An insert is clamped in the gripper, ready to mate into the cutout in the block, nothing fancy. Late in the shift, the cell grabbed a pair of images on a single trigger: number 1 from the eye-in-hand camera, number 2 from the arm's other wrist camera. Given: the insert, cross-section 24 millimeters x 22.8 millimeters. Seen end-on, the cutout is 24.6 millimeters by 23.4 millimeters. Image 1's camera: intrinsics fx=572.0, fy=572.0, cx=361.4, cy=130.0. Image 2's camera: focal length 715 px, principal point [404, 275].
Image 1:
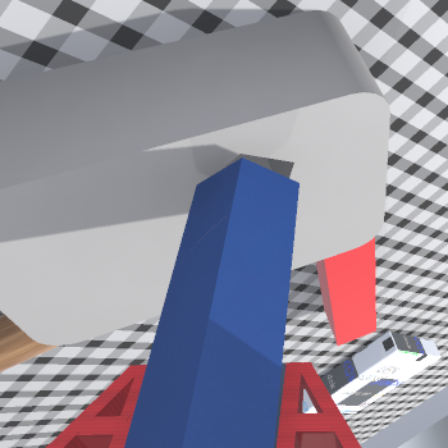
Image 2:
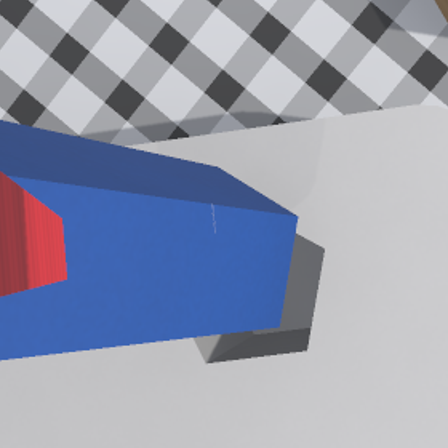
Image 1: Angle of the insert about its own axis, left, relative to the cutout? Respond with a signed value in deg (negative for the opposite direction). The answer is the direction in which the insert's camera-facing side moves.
0

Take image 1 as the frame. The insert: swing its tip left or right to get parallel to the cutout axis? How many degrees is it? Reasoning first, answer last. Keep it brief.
Tip at [251, 191]
50 mm back along its center line: [212, 407]
If it were straight, that would be at [316, 398]
The difference has a component of 101.1 px left
At about 5.83 px/mm, that's 101.1 / 5.83 = 17.3 mm
Its back end leans asin(17.3 / 50) = 20° that way, so its tip points right
Answer: 20° left

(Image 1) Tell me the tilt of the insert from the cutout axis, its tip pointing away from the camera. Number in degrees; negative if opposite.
8

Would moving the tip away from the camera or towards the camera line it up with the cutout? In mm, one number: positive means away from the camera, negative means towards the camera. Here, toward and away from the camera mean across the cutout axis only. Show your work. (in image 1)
Image 1: tip at [251, 191], cutout at [248, 186]
Image 2: tip at [231, 257], cutout at [245, 287]
Let g be the gap along the axis, d the offset away from image 1's camera, and s the offset to the right in image 1
s ≈ 0.2 mm
In image 1 it looks 1.4 mm out along the axis: 0.8 g + 0.6 d = 1.4
In image 2 it looks -4.4 mm across the axis (down is positive): 0.99 d + 0.14 s = -4.4
Solving: g = 5.1 mm, d = -4.5 mm
Answer: 4.5
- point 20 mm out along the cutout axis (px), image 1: [269, 252]
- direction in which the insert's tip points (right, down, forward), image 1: [-0.01, -0.67, 0.74]
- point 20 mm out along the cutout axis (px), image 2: [201, 301]
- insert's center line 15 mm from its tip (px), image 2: [153, 255]
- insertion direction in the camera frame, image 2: [0.04, -0.07, 1.00]
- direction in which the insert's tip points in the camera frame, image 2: [0.40, 0.00, 0.92]
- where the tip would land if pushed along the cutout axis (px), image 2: [241, 256]
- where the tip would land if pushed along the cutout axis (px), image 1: [246, 175]

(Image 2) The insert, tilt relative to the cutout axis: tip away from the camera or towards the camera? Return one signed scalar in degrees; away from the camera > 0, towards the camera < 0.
-20

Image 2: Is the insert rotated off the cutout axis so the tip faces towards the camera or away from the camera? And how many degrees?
20° towards
